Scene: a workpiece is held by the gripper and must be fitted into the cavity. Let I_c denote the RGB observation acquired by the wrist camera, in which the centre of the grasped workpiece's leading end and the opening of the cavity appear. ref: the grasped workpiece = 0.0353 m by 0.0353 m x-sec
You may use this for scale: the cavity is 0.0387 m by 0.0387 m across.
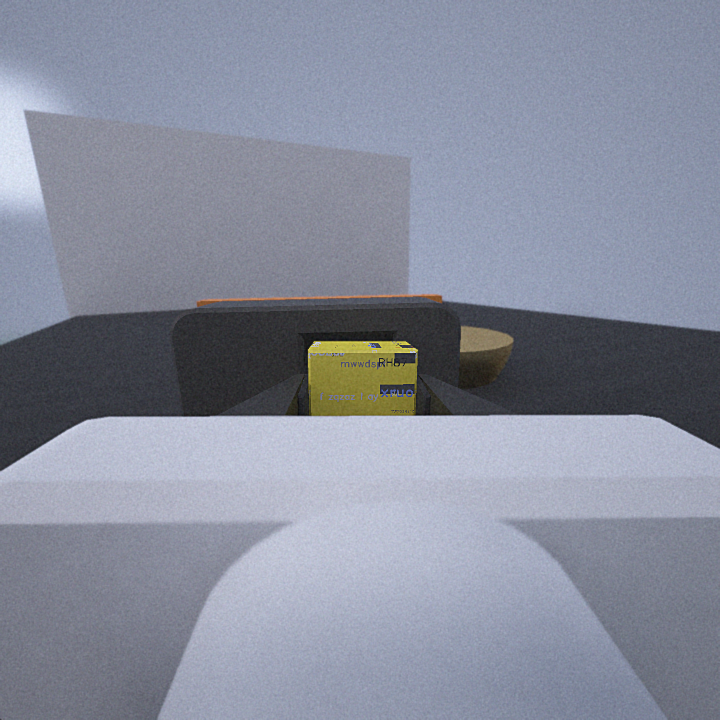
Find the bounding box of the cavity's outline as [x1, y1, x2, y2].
[301, 334, 393, 422]
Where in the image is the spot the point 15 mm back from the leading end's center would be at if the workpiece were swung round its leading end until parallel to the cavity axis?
[361, 399]
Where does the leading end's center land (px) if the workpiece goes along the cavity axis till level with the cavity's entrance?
[358, 375]
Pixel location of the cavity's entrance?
[349, 379]
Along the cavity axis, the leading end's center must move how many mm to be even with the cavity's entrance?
14.5 mm
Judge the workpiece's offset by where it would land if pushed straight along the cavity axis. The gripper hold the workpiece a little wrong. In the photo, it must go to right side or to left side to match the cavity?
Left side
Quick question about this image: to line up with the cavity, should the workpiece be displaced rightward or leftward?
It should be displaced leftward.
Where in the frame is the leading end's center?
[359, 385]
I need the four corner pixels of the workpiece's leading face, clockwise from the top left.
[315, 343], [403, 343], [401, 426], [317, 426]
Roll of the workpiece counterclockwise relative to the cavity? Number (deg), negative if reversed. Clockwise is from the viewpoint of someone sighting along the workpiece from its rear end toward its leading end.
-2
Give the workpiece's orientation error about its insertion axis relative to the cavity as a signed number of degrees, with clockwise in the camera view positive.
2°
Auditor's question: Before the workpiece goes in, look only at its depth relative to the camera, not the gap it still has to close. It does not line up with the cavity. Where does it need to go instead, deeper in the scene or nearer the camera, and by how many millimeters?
Deeper in the scene, 1.8 mm
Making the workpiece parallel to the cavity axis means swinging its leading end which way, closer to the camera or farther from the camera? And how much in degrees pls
4° closer
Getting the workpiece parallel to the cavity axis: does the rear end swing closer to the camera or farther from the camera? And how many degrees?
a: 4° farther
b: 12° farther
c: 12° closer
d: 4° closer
a
